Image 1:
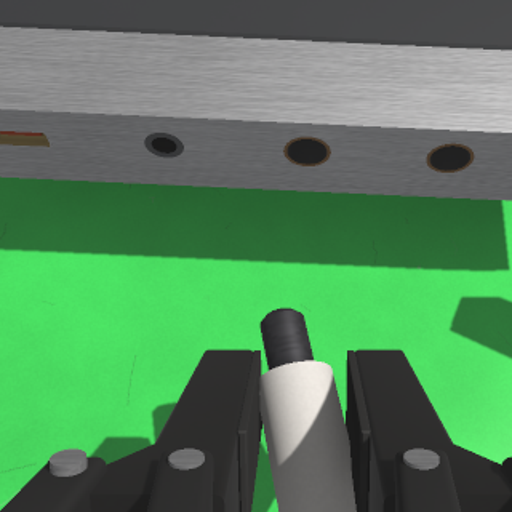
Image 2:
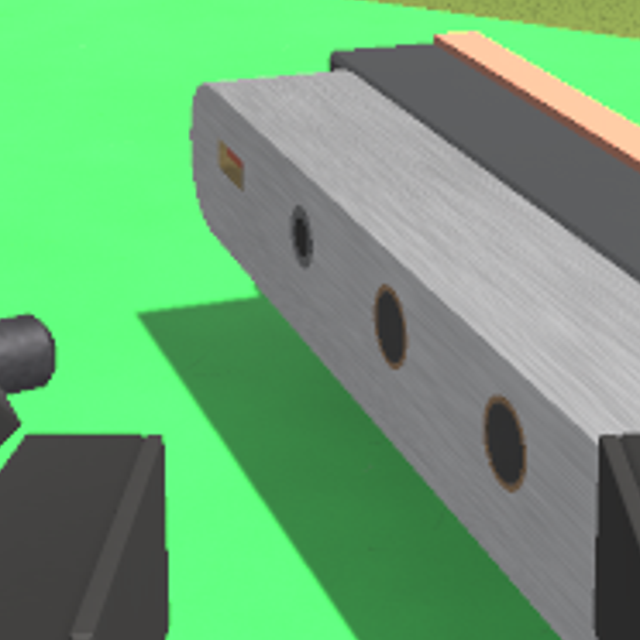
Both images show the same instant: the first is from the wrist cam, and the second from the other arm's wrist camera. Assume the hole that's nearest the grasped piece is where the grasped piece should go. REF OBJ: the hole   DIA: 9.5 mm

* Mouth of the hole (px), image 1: (307, 151)
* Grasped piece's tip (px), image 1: (280, 315)
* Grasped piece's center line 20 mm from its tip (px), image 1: (300, 406)
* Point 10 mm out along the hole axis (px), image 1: (305, 186)
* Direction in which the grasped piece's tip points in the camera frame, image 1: [-0.20, -0.85, 0.48]
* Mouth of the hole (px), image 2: (390, 327)
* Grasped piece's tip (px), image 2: (45, 348)
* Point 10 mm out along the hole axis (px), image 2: (317, 337)
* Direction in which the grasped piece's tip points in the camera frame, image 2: [0.81, -0.17, 0.56]
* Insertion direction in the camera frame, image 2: [0.93, -0.13, 0.36]
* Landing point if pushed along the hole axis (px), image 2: (379, 301)
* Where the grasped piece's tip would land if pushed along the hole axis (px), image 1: (290, 145)
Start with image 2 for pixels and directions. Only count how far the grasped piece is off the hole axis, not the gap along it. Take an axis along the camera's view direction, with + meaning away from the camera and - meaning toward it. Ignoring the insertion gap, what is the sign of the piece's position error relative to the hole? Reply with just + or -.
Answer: +
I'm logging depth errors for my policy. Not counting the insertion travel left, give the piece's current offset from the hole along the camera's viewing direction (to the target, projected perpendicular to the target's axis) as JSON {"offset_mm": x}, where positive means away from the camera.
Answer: {"offset_mm": 2.6}
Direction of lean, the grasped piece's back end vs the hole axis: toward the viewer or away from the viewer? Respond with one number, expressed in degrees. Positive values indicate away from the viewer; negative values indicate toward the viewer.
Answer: -13.5
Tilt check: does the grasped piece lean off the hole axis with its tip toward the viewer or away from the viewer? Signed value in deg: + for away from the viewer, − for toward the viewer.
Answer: 13.5
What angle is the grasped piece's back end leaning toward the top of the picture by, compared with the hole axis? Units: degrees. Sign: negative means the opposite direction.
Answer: -3.8
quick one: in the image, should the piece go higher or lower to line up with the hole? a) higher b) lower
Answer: b
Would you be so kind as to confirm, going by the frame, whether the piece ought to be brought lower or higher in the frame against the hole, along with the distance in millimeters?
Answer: Lower, 3.5 mm
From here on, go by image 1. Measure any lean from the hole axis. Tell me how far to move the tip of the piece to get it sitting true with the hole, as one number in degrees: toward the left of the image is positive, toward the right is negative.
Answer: -13.8°
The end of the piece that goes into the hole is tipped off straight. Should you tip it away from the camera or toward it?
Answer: toward
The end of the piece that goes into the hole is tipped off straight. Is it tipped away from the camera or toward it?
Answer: away
